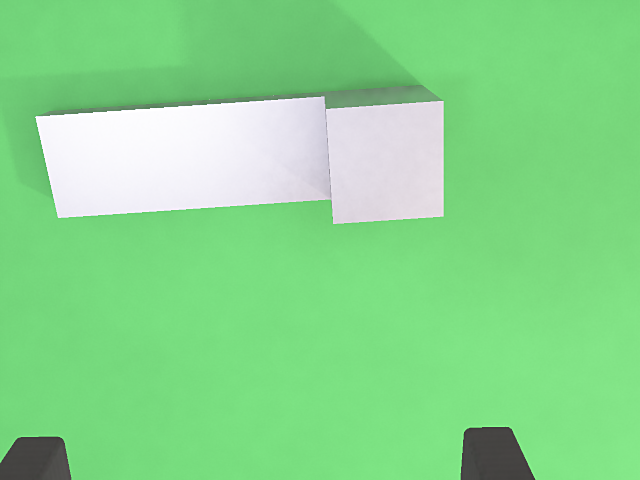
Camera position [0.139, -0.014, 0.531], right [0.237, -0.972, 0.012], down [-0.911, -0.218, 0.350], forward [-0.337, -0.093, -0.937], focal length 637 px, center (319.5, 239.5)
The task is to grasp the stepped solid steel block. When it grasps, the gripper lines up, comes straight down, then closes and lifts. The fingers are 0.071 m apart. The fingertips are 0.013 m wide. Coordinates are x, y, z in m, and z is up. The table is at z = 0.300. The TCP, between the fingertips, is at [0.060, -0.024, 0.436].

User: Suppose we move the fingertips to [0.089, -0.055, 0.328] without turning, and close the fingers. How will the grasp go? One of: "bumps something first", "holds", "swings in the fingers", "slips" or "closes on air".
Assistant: holds

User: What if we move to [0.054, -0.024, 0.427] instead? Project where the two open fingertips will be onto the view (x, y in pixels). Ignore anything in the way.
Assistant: [85, 462] and [440, 454]
